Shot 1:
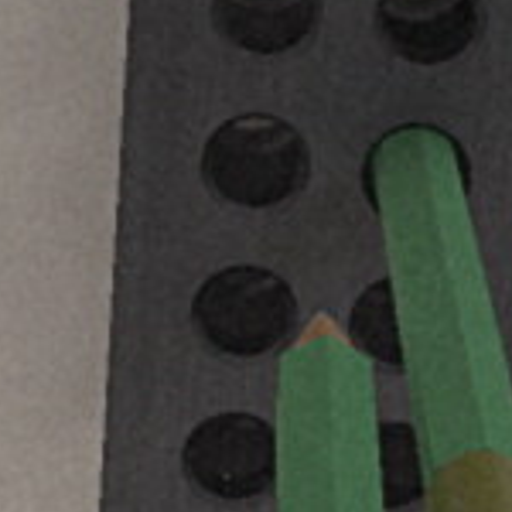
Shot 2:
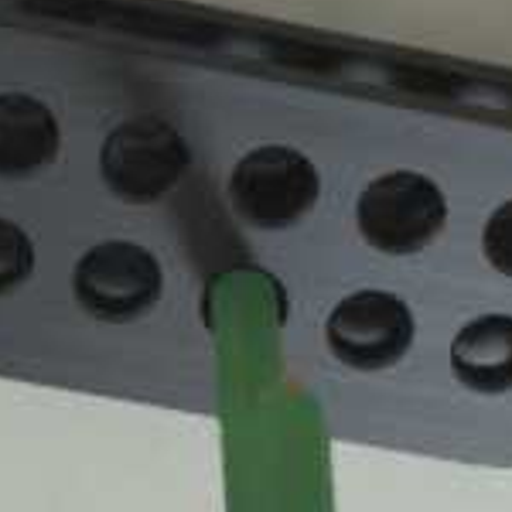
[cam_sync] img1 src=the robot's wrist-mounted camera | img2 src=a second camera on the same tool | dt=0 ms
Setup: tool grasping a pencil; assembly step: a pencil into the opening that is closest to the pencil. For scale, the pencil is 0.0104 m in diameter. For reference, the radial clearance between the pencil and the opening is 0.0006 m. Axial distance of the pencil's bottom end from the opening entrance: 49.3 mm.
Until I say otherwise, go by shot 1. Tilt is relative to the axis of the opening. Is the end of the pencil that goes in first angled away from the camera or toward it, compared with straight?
toward

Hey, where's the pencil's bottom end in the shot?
[321, 315]

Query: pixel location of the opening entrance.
[255, 166]

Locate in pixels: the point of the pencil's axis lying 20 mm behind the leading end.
[324, 401]

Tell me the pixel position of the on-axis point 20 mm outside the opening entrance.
[257, 221]

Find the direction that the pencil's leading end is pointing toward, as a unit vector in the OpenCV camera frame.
[0.00, -0.32, 0.95]

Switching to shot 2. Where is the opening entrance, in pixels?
[273, 188]

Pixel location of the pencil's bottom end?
[286, 370]

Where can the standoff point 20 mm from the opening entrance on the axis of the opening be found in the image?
[281, 239]

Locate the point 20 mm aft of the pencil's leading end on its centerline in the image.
[289, 439]

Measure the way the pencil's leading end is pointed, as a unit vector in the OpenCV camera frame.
[0.00, -0.32, 0.95]

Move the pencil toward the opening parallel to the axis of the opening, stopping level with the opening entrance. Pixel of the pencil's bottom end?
[267, 227]

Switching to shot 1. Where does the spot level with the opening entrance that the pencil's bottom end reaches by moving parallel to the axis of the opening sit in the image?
[308, 165]
